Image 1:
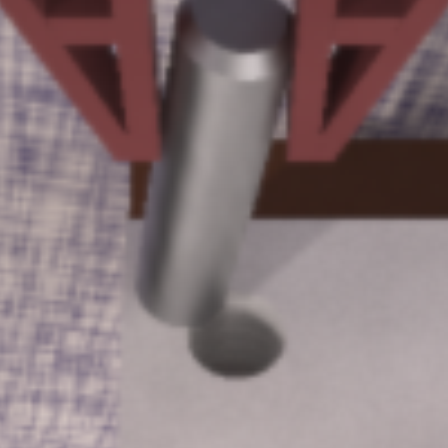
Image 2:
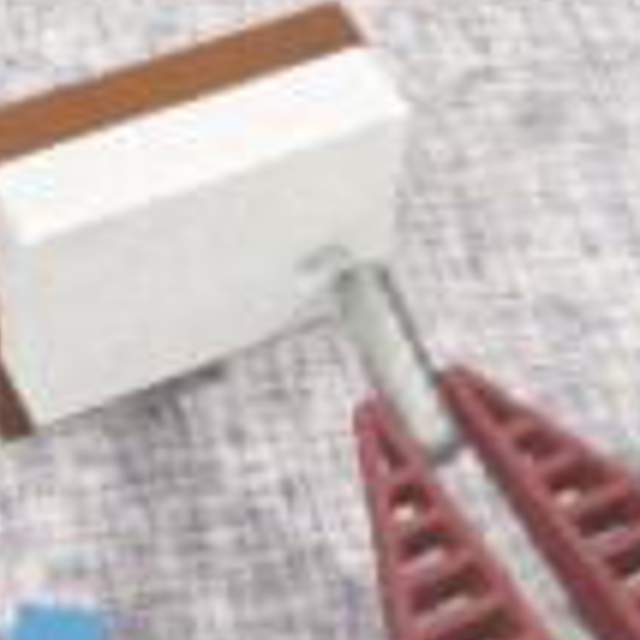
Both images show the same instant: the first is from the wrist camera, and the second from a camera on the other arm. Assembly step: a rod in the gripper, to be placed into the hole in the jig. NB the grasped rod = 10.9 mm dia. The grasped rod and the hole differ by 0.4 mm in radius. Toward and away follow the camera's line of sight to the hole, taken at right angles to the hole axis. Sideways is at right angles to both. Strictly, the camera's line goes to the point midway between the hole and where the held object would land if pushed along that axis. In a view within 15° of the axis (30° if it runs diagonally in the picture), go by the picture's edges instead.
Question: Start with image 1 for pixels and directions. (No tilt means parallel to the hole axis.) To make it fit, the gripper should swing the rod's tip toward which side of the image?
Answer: Right
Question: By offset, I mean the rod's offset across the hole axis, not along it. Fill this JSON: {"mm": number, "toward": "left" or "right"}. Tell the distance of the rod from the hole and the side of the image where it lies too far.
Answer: {"mm": 6.5, "toward": "left"}
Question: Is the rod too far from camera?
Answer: Yes
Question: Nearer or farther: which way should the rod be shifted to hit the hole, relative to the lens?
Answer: Nearer
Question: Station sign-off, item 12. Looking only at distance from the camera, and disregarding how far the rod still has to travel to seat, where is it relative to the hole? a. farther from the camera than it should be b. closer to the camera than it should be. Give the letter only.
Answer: a
